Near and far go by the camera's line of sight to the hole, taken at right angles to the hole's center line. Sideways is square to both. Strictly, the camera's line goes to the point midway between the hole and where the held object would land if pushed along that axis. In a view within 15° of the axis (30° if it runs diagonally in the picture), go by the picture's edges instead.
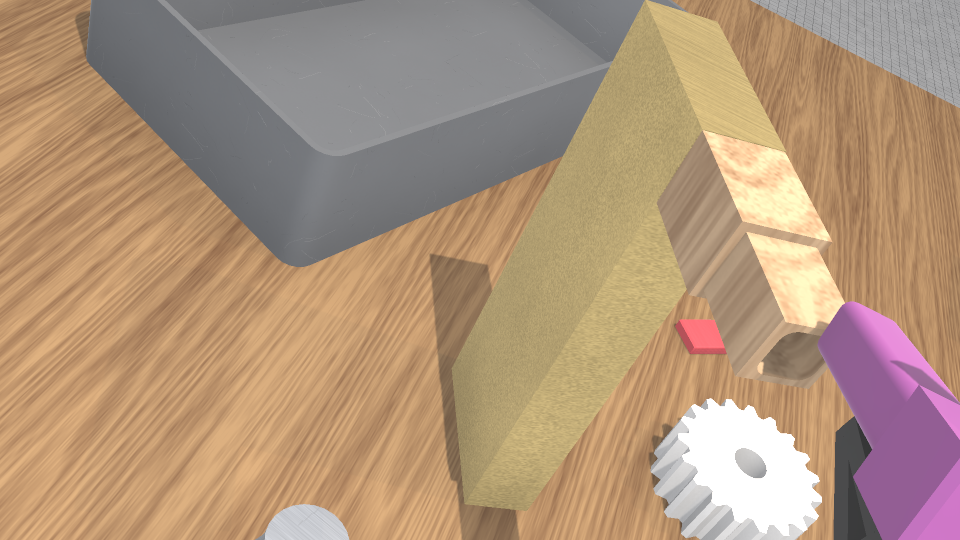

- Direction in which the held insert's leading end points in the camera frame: [0.14, -0.29, 0.95]
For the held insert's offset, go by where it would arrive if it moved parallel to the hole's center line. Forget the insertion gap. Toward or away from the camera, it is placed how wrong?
Too much toward the camera
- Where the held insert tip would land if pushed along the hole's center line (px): (849, 322)
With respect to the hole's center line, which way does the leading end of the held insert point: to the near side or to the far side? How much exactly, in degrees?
Far side, 31°
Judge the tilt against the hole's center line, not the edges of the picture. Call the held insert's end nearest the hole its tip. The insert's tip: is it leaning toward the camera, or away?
away
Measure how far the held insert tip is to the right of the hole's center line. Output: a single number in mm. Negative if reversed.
10
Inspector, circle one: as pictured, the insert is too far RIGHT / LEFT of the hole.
Right
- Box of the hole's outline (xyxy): [751, 329, 845, 382]
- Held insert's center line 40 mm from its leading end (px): (937, 458)
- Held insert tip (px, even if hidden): (856, 335)
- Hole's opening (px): (797, 357)
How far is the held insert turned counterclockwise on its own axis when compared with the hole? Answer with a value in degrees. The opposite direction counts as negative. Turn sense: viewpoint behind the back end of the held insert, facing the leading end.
-4
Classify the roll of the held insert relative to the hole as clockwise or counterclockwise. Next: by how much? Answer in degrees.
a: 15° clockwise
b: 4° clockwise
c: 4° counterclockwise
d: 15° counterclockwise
b
